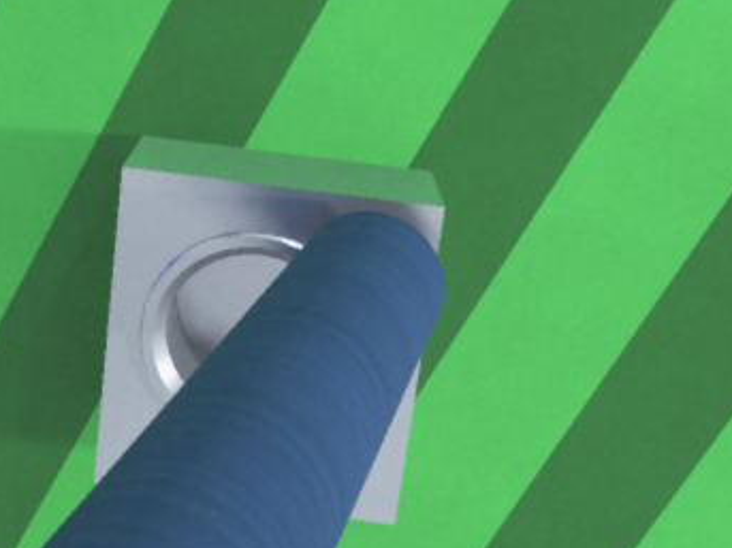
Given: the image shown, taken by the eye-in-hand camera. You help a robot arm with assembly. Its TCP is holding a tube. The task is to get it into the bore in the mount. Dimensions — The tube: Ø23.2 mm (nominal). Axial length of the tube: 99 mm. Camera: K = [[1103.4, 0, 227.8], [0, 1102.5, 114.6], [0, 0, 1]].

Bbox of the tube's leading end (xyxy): [300, 211, 445, 349]
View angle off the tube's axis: 25°
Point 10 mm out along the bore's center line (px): (247, 368)
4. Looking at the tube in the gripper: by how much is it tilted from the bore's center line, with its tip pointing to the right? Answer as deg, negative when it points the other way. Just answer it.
16
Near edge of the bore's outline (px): (250, 259)
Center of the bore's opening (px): (250, 341)
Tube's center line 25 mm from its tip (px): (330, 345)
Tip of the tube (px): (371, 281)
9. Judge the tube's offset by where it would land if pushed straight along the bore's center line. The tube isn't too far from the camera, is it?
No, it isn't.
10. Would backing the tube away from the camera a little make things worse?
No
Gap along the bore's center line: 3.3 mm
